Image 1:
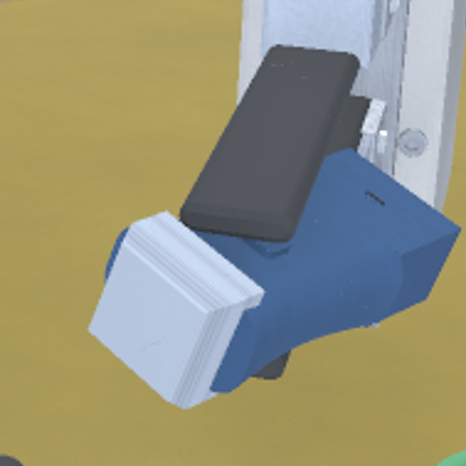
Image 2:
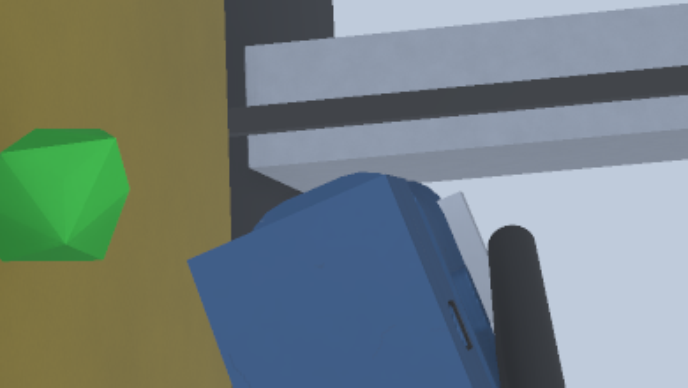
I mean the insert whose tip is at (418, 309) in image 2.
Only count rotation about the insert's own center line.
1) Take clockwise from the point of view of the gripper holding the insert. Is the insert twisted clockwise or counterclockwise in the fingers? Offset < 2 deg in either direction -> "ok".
counterclockwise

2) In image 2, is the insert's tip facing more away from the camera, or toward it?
away

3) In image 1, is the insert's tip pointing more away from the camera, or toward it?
toward

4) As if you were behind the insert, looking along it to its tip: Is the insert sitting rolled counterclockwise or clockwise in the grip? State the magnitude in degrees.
counterclockwise, 18 deg
